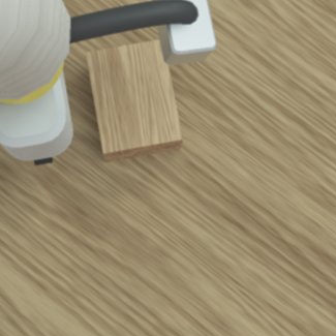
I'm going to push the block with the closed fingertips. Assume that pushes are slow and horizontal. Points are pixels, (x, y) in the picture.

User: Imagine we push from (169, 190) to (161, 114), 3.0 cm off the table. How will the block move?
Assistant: It slides, and turns counterclockwise by about 10° (seen from above).
